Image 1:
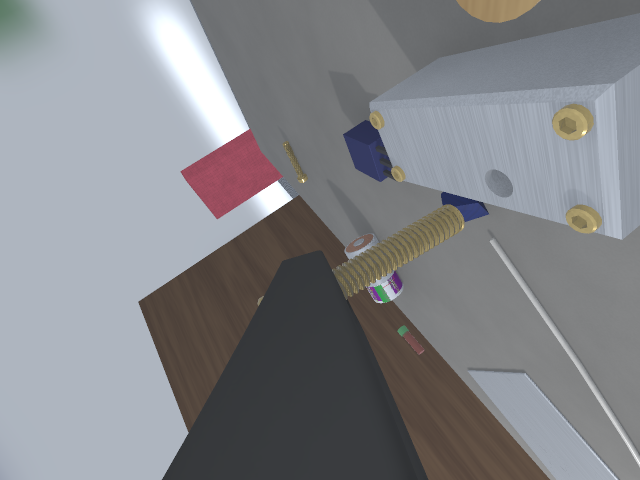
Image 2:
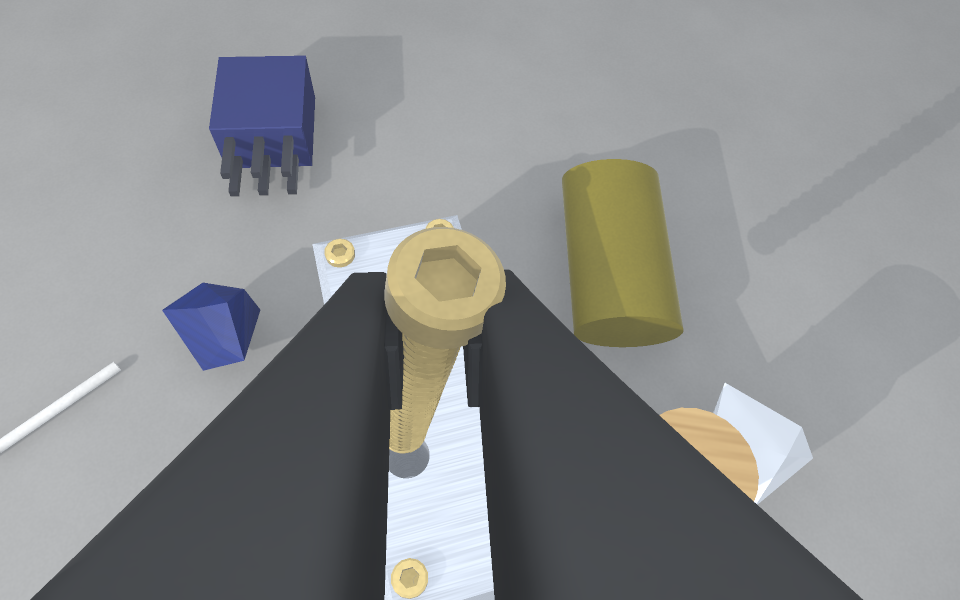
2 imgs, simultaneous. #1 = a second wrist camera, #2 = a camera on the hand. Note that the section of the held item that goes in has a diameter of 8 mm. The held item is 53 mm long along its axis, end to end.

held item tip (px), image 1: (453, 217)
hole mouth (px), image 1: (498, 183)
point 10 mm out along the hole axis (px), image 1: (470, 204)
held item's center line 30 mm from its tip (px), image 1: (355, 274)
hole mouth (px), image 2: (406, 455)
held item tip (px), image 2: (402, 431)
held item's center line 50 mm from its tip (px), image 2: (444, 285)
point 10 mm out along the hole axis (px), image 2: (404, 440)
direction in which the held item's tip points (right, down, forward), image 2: [-0.19, 0.47, 0.86]
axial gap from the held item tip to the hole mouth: 16 mm
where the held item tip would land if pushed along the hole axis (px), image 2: (406, 456)
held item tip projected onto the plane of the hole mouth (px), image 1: (499, 183)
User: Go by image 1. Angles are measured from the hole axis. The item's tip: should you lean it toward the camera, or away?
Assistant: toward
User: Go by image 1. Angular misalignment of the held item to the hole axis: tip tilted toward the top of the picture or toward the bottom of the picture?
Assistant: down
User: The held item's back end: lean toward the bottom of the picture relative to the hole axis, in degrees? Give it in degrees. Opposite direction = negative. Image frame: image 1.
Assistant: -5.3
